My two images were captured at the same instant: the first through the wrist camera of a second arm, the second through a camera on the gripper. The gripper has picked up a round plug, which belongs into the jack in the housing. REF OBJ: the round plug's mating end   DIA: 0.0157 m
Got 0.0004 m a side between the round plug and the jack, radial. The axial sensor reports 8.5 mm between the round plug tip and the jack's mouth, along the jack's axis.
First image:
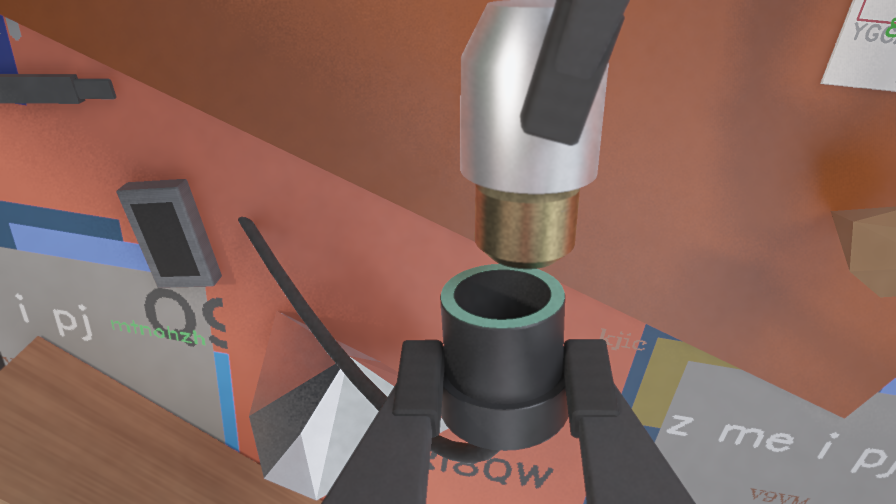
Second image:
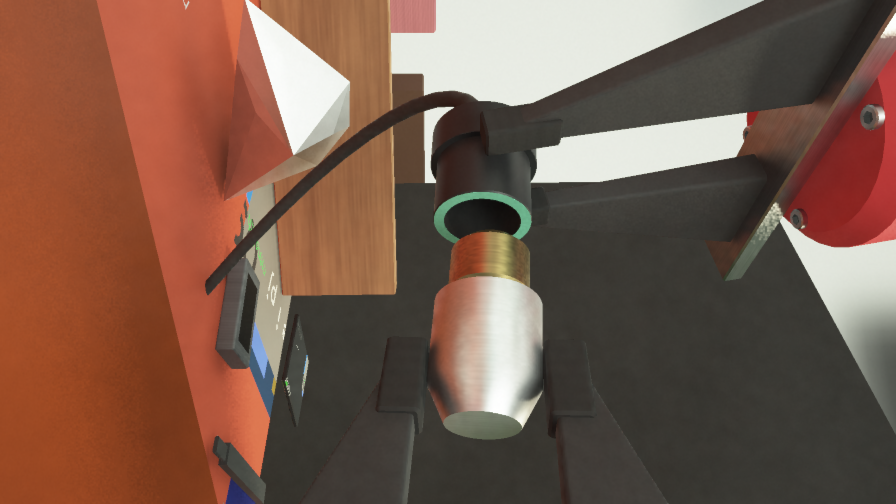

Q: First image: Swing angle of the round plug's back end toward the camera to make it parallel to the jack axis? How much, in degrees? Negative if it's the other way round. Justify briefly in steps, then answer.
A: If it were straight, the round plug would be seen about 62° from end-on
It's seen about 64° from end-on
Its back end leans 64 - 62 = 2° away from the camera, so its tip points toward the camera
=> 2
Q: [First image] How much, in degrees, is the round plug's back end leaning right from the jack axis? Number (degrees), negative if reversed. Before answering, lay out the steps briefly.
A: Tip at [523, 253]
30 mm back along its center line: [533, 59]
If it were straight, that would be at [523, 60]
The difference has a component of 10.1 px right
At about 7.28 px/mm, that's 10.1 / 7.28 = 1.4 mm
Its back end leans asin(1.4 / 30) = 3° that way, so its tip points left
=> 3
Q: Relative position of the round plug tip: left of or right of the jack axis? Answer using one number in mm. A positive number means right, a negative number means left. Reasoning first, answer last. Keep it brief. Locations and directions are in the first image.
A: Tip at [523, 253], jack at [502, 293]
Gap along the axis ≈ 8.5 mm
Pushed straight in, it lands at [523, 298]
Its miss has a component of 21.5 px right
Scale that way ≈ 6.0 px/mm
Offset = 21.5 / 6.0 = 3.6 mm
=> 3.6
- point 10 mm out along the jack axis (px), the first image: [501, 240]
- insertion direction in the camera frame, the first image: [0.05, 0.89, 0.46]
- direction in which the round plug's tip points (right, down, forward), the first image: [0.01, 0.90, 0.43]
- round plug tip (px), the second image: [491, 246]
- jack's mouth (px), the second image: [482, 222]
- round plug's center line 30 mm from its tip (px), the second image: [484, 385]
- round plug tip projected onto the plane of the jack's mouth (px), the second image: [491, 212]
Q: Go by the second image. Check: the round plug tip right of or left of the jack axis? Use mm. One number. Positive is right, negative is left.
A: 1.9
